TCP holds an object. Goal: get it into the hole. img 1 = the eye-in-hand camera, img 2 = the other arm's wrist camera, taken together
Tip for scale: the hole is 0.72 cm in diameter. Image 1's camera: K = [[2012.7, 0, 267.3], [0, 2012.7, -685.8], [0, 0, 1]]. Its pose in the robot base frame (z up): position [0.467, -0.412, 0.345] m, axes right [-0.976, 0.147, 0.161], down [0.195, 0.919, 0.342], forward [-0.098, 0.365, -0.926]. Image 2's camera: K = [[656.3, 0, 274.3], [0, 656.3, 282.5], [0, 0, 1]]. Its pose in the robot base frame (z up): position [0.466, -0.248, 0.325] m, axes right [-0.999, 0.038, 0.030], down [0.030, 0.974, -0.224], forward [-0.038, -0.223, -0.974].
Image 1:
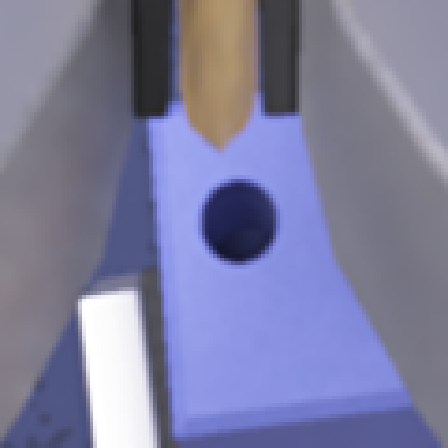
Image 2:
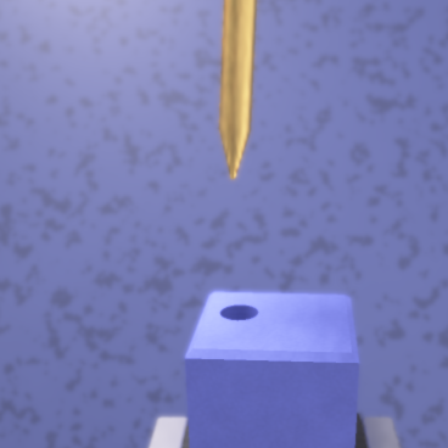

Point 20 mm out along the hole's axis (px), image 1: x=232, y=173
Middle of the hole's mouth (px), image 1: x=238, y=221
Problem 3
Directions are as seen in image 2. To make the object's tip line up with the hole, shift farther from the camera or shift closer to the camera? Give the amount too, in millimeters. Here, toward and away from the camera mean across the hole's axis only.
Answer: Closer, 1.1 mm
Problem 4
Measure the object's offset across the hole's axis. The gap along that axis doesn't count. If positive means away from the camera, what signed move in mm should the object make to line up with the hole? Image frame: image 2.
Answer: -1.1 mm
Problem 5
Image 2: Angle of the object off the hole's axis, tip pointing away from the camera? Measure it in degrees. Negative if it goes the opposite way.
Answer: -9
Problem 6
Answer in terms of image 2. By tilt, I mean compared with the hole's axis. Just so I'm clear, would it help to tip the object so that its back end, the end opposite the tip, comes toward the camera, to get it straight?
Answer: Yes
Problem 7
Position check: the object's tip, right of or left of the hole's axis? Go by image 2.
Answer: Left
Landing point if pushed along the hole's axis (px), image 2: x=235, y=310
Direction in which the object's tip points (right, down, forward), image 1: [-0.01, 0.70, 0.71]
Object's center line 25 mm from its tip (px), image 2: x=239, y=28
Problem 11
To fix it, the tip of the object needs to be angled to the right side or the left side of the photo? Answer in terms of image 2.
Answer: It needs to be angled to the right side.
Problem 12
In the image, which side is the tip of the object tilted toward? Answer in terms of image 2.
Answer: Left
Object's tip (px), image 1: x=219, y=148
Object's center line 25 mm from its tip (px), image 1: x=217, y=7
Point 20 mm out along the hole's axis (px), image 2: x=237, y=208
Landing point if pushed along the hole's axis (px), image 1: x=229, y=210
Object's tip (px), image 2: x=232, y=179
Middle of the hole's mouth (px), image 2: x=239, y=312
